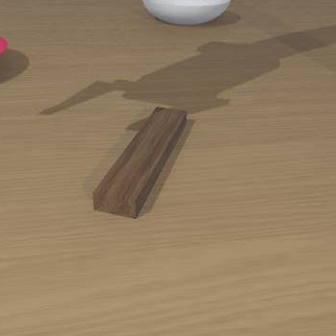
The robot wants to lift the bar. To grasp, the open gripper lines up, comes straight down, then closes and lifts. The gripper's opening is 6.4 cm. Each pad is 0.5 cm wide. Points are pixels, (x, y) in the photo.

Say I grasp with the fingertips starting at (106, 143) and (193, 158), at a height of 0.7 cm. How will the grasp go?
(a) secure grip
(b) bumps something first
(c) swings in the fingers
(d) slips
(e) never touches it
a
